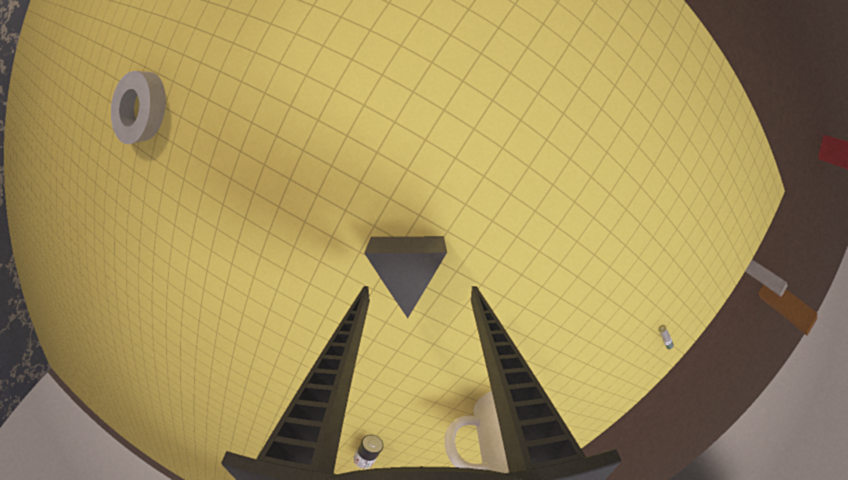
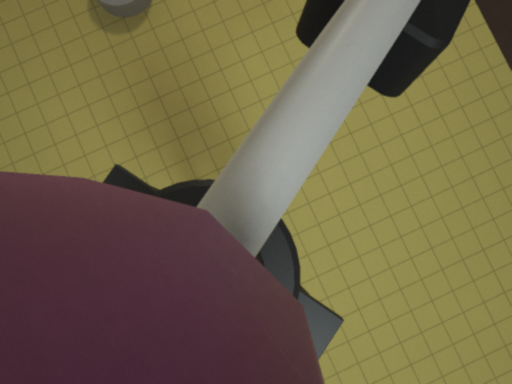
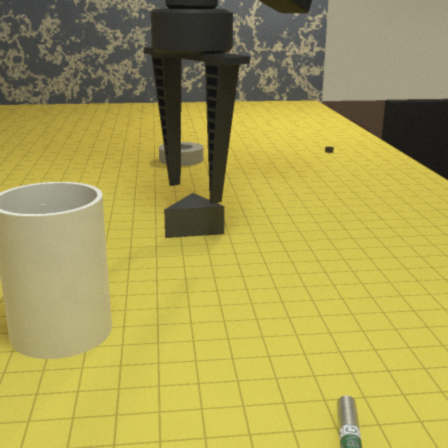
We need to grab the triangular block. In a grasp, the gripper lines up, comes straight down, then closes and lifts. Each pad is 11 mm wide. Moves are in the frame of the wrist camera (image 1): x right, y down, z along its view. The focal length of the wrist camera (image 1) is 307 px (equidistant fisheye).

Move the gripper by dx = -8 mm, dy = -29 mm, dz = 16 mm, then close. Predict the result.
It's held firmly, and lifts cleanly.

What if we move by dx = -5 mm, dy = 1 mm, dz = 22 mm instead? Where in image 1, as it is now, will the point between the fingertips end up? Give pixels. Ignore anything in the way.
[413, 290]

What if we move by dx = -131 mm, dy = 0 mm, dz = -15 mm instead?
[222, 290]

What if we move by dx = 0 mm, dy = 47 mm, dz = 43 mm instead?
[420, 343]

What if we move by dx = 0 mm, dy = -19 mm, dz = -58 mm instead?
[418, 274]
